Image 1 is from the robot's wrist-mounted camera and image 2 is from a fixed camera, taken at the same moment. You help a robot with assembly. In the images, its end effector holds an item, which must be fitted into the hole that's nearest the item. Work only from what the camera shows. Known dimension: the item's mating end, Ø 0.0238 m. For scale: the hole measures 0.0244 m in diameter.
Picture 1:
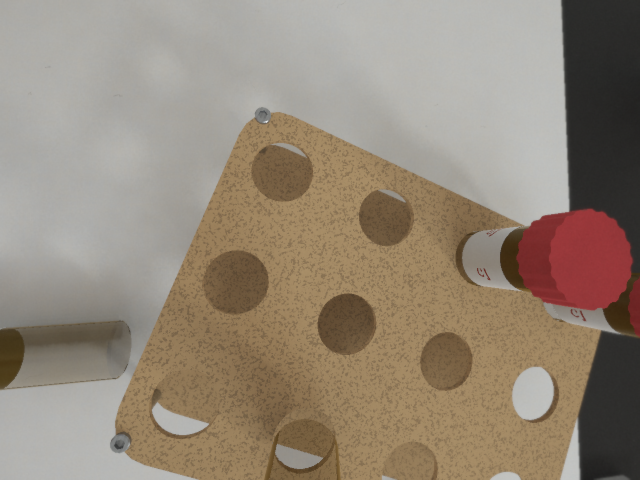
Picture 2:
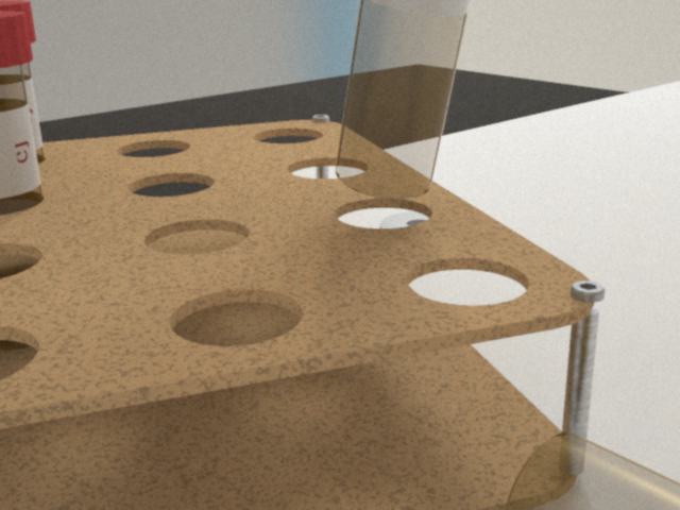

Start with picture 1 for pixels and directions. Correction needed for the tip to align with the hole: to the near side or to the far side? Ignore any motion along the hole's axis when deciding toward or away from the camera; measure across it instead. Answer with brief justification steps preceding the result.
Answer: Picture 1: tip at (305, 450), hole at (304, 440)
Picture 2: tip at (382, 181), hole at (383, 212)
Let g be the gap along the axis, d the offset away from picture 1's camera, and s the offset to the right in picture 1
s ≈ -0.7 mm
In picture 1 it looks 3.1 mm out along the axis: 0.5 g + 0.87 d = 3.1
In picture 2 it looks 7.7 mm out along the axis: 0.95 g + 0.26 d + 0.17 s = 7.7
Solving: g = 8.6 mm, d = -1.4 mm
Final answer: far side
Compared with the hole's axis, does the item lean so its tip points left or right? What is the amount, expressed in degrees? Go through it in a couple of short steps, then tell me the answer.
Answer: Tip at (305, 450)
10 mm back along its center line: (303, 470)
If it were straight, that would be at (309, 468)
The difference has a component of 6.3 px left
At about 3.16 px/mm, that's 6.3 / 3.16 = 2.0 mm
Its rear end leans asin(2.0 / 10) = 12° that way, so its tip points right
Final answer: right, 12°
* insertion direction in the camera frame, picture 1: [-0.19, 0.05, 0.98]
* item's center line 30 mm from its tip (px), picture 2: (404, 60)
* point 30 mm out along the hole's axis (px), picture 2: (382, 92)
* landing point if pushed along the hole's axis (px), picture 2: (382, 214)
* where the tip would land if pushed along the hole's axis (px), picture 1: (301, 437)
